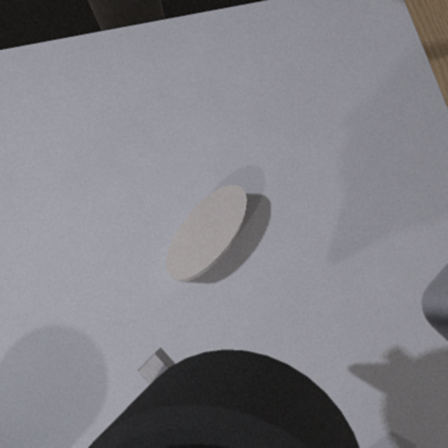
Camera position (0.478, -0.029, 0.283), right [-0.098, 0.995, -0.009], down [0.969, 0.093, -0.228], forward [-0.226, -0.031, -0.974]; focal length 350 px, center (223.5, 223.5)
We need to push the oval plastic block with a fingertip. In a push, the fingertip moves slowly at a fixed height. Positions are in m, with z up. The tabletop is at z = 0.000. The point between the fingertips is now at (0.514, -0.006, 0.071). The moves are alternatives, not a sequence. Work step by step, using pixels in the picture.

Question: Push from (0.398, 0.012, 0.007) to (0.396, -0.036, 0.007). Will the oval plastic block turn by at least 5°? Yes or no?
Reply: Center of mass: (207, 233)
Path: (286, 210) to (228, 203)
Looking along the push, its line passes 0.028 m right of the center of mass.
Pushing on the right turns it counterclockwise.
Answer: Yes

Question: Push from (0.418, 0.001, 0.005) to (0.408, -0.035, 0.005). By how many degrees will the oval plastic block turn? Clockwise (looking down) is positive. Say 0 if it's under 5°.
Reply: Center of mass: (207, 233)
Path: (271, 233) to (228, 217)
Looking along the push, its line passes 0.020 m right of the center of mass.
Pushing on the right turns it counterclockwise.
Answer: -24

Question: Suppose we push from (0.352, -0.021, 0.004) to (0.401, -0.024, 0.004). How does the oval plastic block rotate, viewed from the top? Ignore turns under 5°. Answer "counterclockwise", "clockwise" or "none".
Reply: Center of mass: (207, 233)
Path: (251, 156) to (242, 211)
Looking along the push, its line passes 0.024 m left of the center of mass.
Pushing on the left turns it clockwise.
Answer: clockwise

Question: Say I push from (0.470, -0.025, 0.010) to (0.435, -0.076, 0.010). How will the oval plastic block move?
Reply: Center of mass: (207, 233)
Path: (233, 295) to (174, 244)
Looking along the push, its line passes 0.024 m left of the center of mass.
Pushing on the left turns it clockwise.
Answer: It slides, and turns clockwise by about 40° (seen from above).

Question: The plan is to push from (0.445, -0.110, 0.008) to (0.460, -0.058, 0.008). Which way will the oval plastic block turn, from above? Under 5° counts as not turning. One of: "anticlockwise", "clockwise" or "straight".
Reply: Center of mass: (207, 233)
Path: (129, 252) to (192, 278)
Looking along the push, its line passes 0.037 m right of the center of mass.
Pushing on the right turns it counterclockwise.
Answer: anticlockwise

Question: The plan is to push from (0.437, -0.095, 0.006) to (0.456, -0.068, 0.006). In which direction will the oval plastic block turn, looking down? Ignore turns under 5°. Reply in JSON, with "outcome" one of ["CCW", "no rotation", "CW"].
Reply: Center of mass: (207, 233)
Path: (150, 245) to (180, 272)
Looking along the push, its line passes 0.037 m right of the center of mass.
Pushing on the right turns it counterclockwise.
Answer: {"outcome": "CCW"}

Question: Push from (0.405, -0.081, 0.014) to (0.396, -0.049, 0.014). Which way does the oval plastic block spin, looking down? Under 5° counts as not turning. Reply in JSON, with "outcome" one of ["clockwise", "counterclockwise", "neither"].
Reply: Center of mass: (207, 233)
Path: (171, 205) to (212, 198)
Looking along the push, its line passes 0.027 m left of the center of mass.
Pushing on the left turns it clockwise.
Answer: {"outcome": "clockwise"}
